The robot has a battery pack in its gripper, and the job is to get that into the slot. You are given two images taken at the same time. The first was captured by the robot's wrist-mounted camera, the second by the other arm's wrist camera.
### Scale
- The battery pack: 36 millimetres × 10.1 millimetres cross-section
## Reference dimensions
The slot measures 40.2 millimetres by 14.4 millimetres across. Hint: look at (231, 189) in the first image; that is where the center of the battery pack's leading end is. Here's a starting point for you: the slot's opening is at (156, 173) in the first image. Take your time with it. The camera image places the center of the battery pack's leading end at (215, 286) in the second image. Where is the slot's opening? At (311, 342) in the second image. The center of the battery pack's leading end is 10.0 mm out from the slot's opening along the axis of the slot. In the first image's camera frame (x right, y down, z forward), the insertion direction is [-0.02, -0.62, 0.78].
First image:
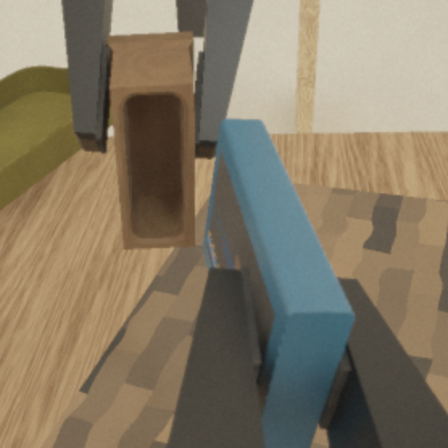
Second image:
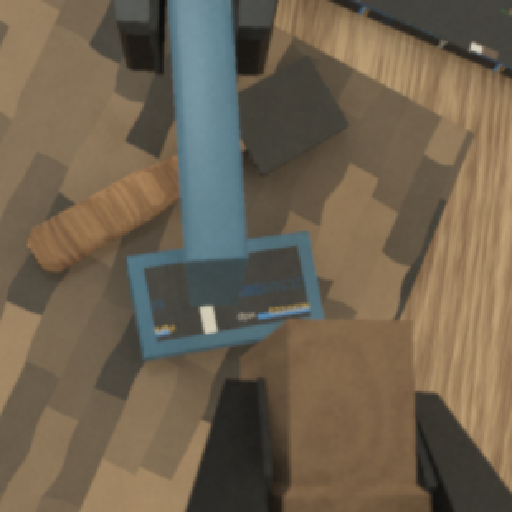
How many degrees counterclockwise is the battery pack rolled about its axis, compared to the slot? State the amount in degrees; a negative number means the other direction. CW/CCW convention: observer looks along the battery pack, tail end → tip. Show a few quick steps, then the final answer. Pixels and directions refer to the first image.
Across its tip, its midline runs from (210, 189) to (252, 190)
Matched to the slot, that would run from (210, 191) to (252, 188)
So it's rolled about 6° clockwise
=> -6
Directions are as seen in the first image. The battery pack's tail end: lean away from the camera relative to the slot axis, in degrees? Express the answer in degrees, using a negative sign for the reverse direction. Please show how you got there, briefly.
If it were straight, the battery pack would be seen about 31° from end-on
It's seen about 32° from end-on
Its tail end leans 32 - 31 = 1° away from the camera, so its tip points toward the camera
=> 1
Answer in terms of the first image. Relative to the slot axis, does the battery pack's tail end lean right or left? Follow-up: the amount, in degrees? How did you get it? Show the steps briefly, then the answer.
Tip at (231, 189)
50 mm back along its center line: (276, 330)
If it were straight, that would be at (261, 330)
The difference has a component of 15.4 px right
At about 5.63 px/mm, that's 15.4 / 5.63 = 2.7 mm
Its tail end leans asin(2.7 / 50) = 3° that way, so its tip points left
=> 3 deg right
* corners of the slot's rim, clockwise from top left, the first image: (121, 97), (183, 95), (185, 239), (132, 241)
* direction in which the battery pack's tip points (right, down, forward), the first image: [-0.07, -0.62, 0.78]
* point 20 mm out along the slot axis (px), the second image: (310, 235)
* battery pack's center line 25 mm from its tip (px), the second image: (206, 151)
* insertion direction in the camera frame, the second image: [0.01, 1.00, -0.05]
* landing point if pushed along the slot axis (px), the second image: (215, 340)
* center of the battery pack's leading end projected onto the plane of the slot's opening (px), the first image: (227, 169)
